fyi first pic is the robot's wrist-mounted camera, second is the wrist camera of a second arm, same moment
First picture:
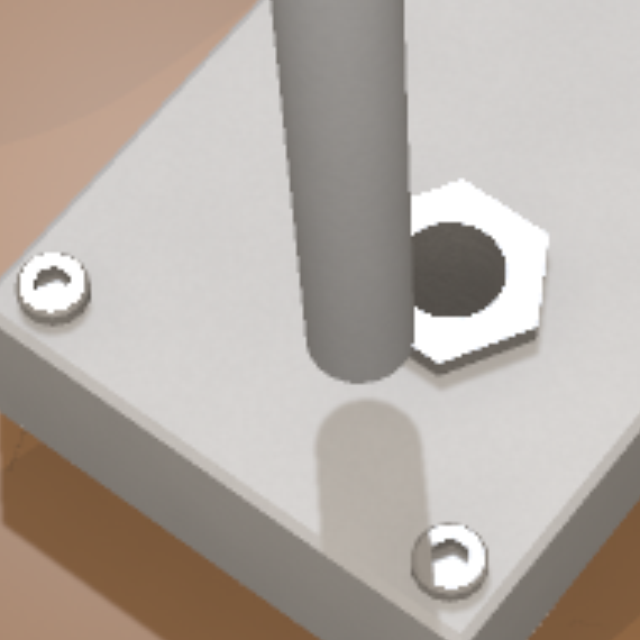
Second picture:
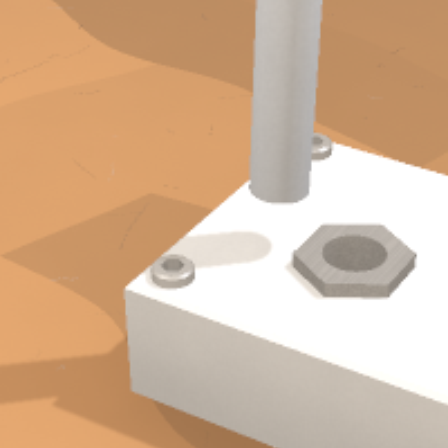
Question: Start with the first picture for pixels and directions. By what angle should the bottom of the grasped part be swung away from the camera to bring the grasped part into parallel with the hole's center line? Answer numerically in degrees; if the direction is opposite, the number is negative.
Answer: 2
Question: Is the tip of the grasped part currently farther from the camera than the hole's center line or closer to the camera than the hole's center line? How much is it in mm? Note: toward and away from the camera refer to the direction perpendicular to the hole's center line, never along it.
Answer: closer, 11.3 mm
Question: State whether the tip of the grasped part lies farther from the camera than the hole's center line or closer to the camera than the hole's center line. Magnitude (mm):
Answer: closer, 11.3 mm
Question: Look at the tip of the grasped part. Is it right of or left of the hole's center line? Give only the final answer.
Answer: left
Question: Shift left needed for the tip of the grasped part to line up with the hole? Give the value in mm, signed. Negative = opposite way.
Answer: -7.8
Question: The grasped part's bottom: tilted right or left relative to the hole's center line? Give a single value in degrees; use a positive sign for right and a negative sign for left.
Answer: 3
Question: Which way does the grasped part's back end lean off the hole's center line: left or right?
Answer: left
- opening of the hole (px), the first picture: [450, 269]
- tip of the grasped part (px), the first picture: [360, 336]
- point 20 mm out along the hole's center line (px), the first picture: [460, 148]
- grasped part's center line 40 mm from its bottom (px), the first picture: [340, 52]
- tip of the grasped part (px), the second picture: [279, 189]
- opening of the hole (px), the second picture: [354, 253]
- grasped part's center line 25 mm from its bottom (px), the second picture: [287, 37]
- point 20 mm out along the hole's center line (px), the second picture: [360, 139]
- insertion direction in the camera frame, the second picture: [-0.01, 0.78, 0.62]
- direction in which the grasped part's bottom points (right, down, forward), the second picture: [-0.05, 0.81, 0.58]
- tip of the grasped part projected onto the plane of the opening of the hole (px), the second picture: [278, 228]
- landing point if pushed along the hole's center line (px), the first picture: [359, 375]
